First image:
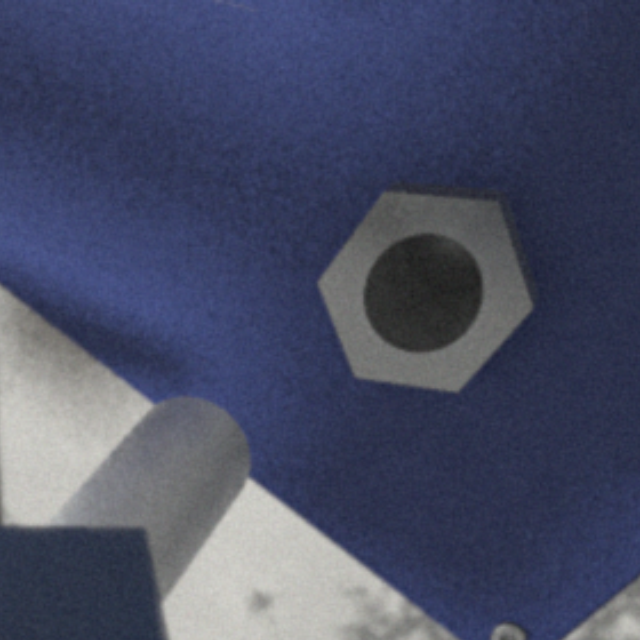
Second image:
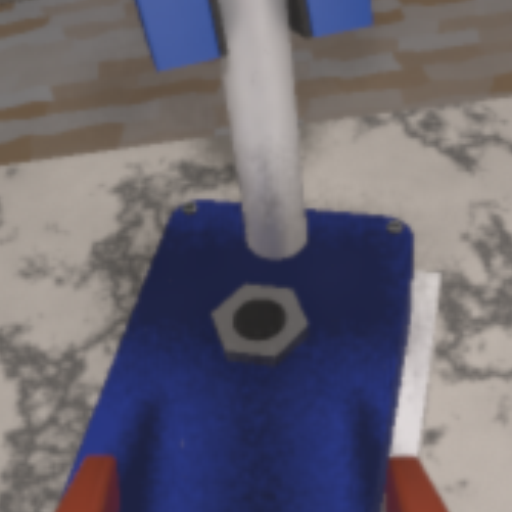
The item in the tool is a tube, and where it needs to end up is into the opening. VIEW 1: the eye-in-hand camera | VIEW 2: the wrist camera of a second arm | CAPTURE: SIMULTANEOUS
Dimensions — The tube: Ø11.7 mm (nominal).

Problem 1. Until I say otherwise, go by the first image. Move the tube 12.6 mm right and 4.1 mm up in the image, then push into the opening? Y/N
Yes. It's already straight, so go ahead.
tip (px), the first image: (190, 457)
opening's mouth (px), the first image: (422, 295)
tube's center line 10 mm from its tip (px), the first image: (153, 504)
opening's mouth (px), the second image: (259, 319)
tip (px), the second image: (277, 236)
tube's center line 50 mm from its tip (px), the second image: (251, 20)
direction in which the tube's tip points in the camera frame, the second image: [0.08, 0.73, 0.68]
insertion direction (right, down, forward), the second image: [0.08, 0.73, 0.68]
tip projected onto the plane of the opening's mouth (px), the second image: (291, 355)
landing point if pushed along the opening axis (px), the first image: (303, 313)
